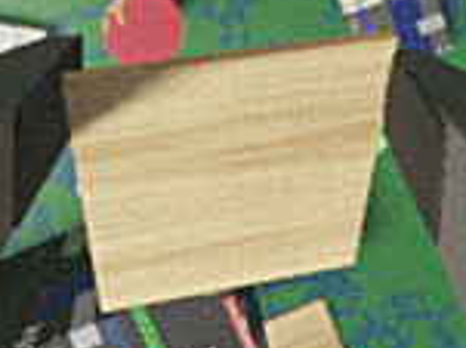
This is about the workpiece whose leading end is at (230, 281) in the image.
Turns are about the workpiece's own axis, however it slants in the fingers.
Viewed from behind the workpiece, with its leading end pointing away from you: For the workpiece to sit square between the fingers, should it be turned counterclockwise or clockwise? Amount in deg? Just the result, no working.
12.8° clockwise
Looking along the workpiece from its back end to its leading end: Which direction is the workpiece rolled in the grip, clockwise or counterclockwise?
Counterclockwise
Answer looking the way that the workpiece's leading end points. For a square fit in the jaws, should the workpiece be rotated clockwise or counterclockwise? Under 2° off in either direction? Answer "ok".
Clockwise
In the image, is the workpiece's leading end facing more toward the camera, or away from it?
Away
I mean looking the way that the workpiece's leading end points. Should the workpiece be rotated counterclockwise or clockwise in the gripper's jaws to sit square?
Clockwise
